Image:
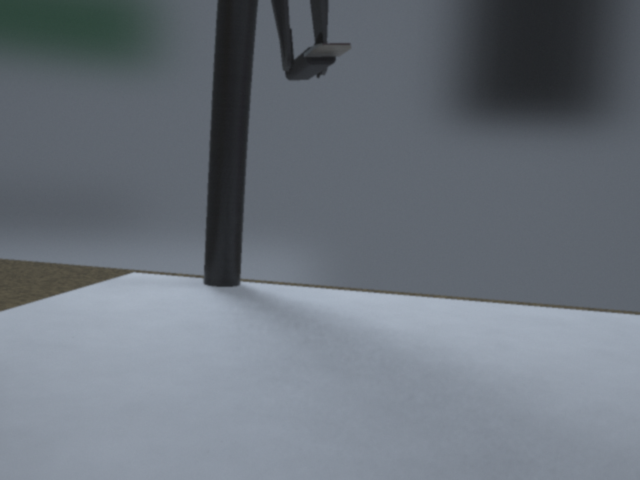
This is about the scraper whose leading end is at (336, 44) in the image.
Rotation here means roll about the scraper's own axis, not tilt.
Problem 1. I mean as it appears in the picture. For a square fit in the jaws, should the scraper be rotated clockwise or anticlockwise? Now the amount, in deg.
Clockwise, 7°
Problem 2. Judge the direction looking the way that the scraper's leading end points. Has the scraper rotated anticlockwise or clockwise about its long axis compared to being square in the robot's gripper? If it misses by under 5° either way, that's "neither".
Clockwise
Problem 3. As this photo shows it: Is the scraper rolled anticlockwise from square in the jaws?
Yes
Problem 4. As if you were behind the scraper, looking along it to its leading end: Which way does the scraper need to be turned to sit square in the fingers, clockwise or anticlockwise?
Anticlockwise
